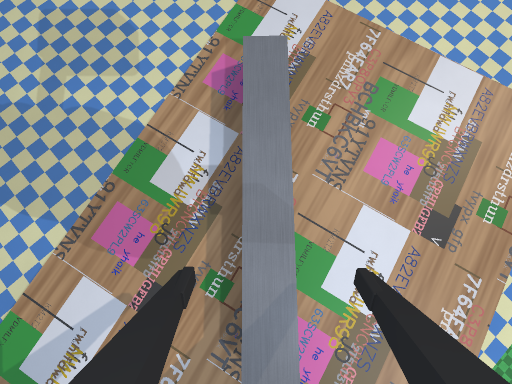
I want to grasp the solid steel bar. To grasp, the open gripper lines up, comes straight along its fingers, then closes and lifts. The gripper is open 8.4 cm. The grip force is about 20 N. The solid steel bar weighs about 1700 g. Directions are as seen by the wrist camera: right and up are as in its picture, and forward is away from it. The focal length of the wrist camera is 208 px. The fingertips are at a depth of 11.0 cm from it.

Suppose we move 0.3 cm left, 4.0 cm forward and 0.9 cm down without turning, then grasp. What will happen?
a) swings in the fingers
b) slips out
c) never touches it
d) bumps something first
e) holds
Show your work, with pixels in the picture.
Open fingertips: [208, 265] and [324, 266]
Their height above the table: 1.0 cm
Way in: clear.
The fingers overlap it by 2.1 cm from their tips.
Width at the pads: 3.4 cm
Once gripped, the pads press on it head-on.
Weight: about 1700 g
Center of mass: [266, 191]
That's more twist than the pads can resist.
Answer: a

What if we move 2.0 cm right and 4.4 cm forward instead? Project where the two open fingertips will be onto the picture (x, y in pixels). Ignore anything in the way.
[240, 250] and [353, 251]

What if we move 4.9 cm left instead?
[102, 274] and [261, 275]

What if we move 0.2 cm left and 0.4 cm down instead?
[191, 281] and [350, 283]

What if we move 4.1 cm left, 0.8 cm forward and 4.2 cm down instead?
[127, 342] and [275, 343]

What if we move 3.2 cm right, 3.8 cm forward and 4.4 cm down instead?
[256, 315] and [374, 316]
